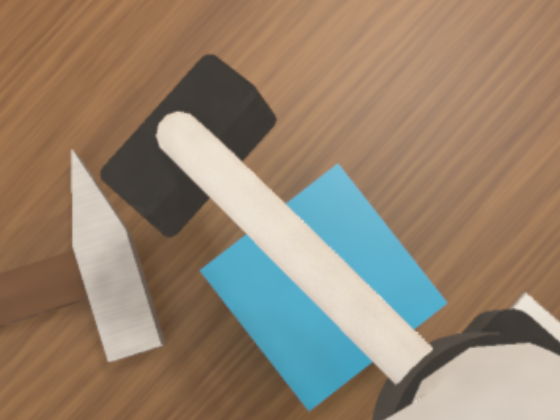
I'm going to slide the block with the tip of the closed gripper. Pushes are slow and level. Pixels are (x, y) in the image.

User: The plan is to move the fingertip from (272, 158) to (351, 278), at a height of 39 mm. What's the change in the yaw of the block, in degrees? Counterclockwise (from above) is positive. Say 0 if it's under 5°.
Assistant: -23
